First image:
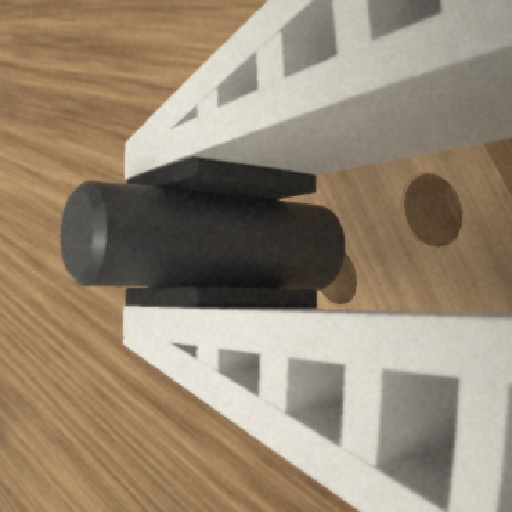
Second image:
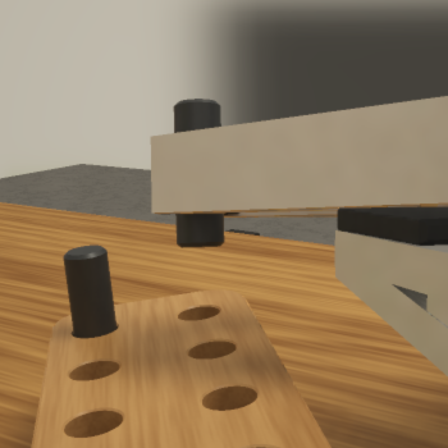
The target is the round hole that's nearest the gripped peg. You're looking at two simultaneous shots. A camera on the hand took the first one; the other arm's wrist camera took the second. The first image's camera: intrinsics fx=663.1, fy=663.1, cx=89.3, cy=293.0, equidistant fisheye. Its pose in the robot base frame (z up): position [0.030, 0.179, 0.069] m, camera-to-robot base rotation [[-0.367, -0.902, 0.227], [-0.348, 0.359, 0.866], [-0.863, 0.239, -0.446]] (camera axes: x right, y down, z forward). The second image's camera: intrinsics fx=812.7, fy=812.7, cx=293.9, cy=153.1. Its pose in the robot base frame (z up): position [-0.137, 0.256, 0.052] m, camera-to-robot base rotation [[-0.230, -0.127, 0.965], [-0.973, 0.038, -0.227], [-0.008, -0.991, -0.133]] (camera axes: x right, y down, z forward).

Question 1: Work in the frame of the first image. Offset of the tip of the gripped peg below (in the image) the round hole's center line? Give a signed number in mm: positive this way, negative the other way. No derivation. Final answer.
0.0

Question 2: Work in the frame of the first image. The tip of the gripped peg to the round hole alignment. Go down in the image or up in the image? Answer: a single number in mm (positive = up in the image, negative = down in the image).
0.0

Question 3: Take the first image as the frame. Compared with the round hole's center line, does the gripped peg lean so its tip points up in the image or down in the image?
down

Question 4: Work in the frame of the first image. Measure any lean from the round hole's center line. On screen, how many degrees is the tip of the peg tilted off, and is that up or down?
16°, down

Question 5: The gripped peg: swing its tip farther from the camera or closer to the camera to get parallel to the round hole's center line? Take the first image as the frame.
closer

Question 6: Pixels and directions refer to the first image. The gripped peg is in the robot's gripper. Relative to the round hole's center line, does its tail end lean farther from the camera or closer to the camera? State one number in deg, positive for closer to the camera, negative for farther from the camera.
3

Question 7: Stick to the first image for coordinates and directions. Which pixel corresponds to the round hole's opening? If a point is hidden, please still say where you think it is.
(430, 211)

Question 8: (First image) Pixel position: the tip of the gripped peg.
(320, 248)

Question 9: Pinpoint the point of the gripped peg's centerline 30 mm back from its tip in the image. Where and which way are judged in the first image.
(105, 234)

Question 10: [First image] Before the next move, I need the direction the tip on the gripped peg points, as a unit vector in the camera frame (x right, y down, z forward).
[0.92, 0.01, 0.40]

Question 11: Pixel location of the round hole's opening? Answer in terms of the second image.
(212, 348)

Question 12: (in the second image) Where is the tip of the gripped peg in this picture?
(200, 247)

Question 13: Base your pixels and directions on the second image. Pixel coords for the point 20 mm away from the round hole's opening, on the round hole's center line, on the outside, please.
(202, 265)

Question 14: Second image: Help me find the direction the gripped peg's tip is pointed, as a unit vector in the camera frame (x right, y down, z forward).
[0.04, 0.99, -0.13]

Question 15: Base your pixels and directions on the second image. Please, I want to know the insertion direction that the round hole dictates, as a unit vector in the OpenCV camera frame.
[0.09, 0.98, 0.15]

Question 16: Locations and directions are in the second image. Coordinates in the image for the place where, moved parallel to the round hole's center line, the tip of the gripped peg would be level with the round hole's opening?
(211, 348)

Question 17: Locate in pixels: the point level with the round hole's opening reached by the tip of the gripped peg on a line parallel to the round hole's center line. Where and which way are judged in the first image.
(430, 211)

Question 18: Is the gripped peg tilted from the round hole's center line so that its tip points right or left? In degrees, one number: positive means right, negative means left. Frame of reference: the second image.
-5
